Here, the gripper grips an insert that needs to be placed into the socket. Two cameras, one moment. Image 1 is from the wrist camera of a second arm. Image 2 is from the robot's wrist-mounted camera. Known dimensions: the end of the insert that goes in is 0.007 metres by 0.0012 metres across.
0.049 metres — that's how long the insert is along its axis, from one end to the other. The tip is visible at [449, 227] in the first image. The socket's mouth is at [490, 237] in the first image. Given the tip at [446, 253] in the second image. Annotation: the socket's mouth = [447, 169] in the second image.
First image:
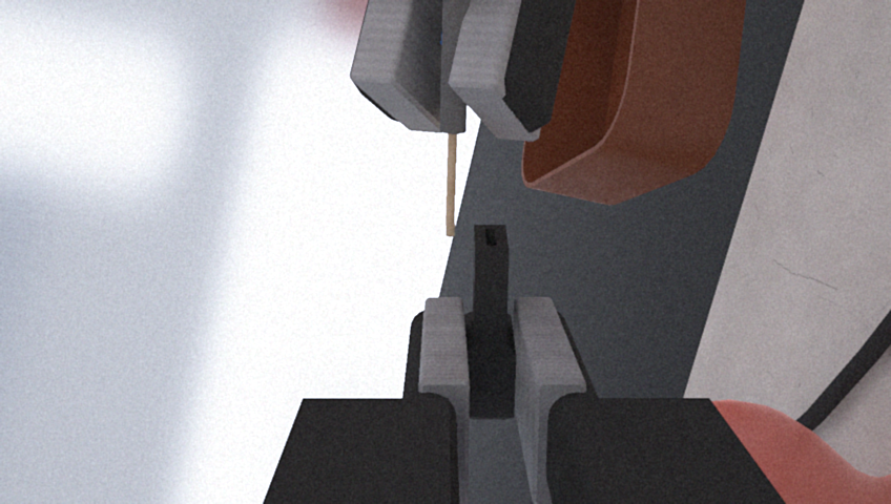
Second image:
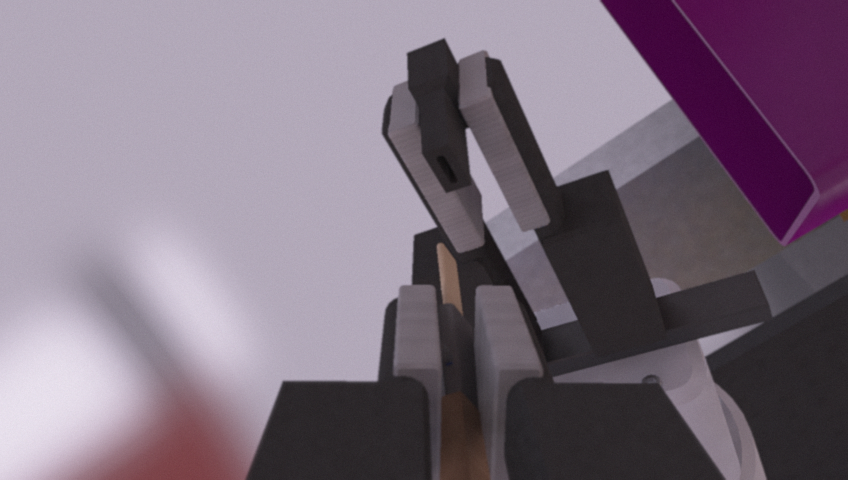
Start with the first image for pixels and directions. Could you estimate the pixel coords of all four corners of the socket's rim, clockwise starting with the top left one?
[484, 228], [495, 228], [497, 246], [486, 246]
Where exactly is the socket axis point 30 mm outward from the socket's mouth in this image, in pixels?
[495, 35]
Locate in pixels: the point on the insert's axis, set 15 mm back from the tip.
[452, 118]
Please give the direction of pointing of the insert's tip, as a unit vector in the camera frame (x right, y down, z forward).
[-0.02, 0.90, 0.42]
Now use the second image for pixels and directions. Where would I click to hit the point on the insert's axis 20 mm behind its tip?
[457, 346]
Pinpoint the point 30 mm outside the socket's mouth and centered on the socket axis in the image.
[458, 308]
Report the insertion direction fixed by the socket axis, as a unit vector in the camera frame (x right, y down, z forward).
[-0.03, -0.76, 0.65]
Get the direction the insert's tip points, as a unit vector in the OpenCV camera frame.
[-0.07, -0.77, 0.63]
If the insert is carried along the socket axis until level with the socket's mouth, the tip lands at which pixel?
[444, 226]
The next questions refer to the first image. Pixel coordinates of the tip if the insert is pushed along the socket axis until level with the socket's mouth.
[449, 272]
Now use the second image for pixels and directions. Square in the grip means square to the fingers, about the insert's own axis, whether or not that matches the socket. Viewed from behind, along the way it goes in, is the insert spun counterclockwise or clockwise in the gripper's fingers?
counterclockwise
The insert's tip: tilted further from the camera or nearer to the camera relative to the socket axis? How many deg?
1 deg nearer
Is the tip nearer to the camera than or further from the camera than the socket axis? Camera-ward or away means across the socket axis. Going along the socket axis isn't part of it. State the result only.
Further
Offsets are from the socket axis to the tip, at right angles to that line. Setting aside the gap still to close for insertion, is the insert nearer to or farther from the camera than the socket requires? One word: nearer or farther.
farther
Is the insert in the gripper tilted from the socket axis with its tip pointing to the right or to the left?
Left
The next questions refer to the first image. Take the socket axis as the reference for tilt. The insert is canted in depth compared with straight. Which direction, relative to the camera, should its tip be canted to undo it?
Toward the camera
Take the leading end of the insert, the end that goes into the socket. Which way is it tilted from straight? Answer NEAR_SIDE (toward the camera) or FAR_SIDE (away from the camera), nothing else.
FAR_SIDE
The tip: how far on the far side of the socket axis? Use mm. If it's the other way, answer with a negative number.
-13.6
